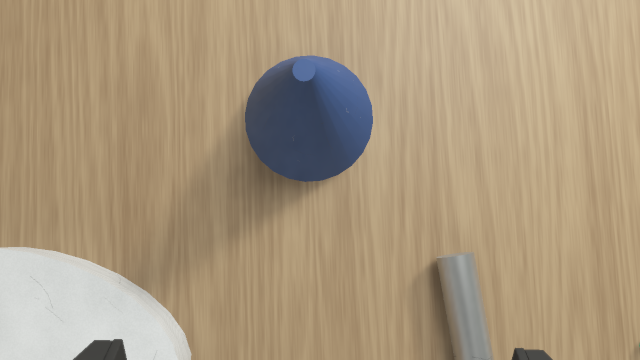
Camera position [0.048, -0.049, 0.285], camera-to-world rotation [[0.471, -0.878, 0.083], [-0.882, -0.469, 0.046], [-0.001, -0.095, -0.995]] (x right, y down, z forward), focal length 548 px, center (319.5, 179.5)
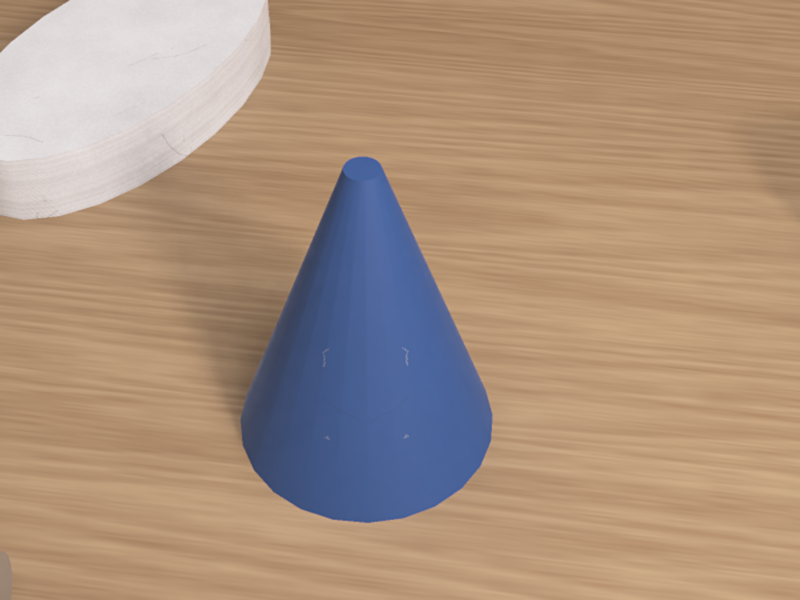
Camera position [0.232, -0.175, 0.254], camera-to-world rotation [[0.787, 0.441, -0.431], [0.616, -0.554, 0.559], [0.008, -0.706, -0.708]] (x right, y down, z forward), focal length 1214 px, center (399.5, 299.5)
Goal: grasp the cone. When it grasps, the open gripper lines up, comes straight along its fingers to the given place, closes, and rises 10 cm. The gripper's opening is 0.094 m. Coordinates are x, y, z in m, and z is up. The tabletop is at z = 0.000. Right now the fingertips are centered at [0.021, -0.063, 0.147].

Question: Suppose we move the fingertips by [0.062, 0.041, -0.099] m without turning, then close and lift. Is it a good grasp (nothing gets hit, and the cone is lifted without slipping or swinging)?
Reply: No

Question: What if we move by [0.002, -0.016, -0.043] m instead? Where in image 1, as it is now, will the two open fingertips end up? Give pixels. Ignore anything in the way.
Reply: [219, 339] and [512, 346]
